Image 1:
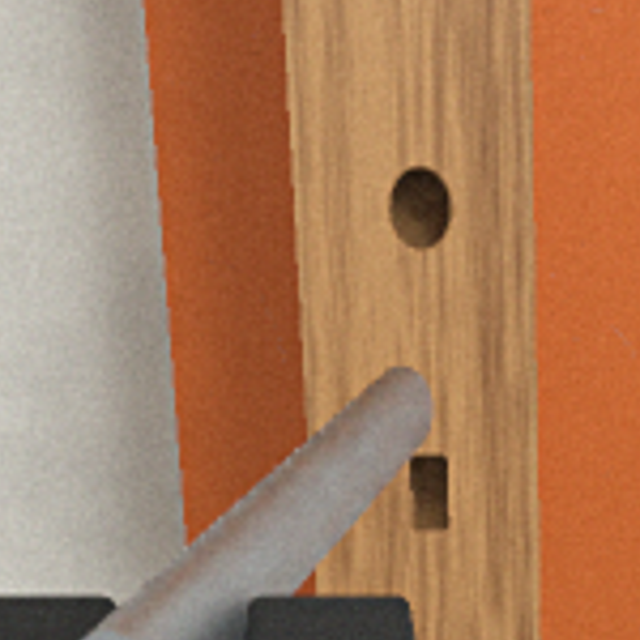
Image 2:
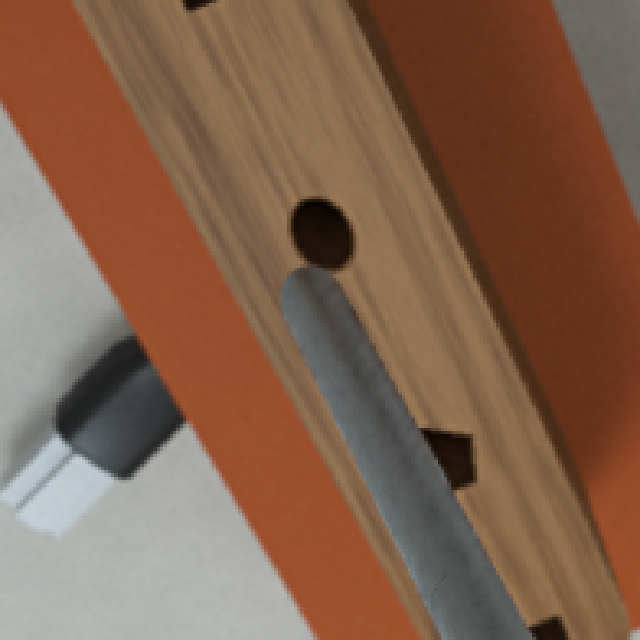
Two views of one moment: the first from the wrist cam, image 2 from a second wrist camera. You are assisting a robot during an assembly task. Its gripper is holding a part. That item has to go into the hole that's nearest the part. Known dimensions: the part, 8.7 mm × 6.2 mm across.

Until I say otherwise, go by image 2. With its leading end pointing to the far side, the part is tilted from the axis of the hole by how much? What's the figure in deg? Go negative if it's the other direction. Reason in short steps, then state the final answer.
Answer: Leading end at (314, 304)
30 mm back along its center line: (407, 485)
If it were straight, that would be at (337, 464)
The difference has a component of 34.7 px to the far side
At about 10.46 px/mm, that's 34.7 / 10.46 = 3.3 mm
Its rear end leans asin(3.3 / 30) = 6° that way, so its leading end points to the near side
So: -6
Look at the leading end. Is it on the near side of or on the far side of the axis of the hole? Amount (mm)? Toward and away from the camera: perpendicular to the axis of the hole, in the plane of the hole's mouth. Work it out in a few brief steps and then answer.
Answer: Image 2: leading end at (314, 304), hole at (322, 235)
Image 1: leading end at (400, 411), hole at (419, 209)
Let g be the gap along the axis, d the offset away from image 2's camera, and s the offset to the right in image 2
s ≈ -1.9 mm
In image 2 it looks 6.2 mm out along the axis: 0.4 g + 0.91 d + 0.01 s = 6.2
In image 1 it looks 18.8 mm out along the axis: 0.26 g - 0.96 d - 0.14 s = 18.8
Solving: g = 36.8 mm, d = -9.3 mm
So: 9.3 mm to the near side
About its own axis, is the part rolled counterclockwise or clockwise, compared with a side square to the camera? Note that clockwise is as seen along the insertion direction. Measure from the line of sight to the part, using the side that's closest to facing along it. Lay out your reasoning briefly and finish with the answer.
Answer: Across its leading end, its midline runs from (284, 317) to (344, 291)
Square to the camera, that would run from (285, 319) to (343, 289)
So it's rolled about 4° clockwise
So: Clockwise
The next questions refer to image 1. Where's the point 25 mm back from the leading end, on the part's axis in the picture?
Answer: (342, 469)
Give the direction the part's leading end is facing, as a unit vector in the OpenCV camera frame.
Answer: [0.28, -0.20, 0.94]
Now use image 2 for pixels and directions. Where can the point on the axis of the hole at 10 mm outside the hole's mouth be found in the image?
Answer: (328, 272)
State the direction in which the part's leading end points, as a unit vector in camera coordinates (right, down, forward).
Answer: [-0.36, -0.59, 0.72]
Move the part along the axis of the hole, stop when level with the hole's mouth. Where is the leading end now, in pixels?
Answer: (293, 158)
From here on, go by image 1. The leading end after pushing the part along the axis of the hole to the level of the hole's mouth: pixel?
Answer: (414, 295)
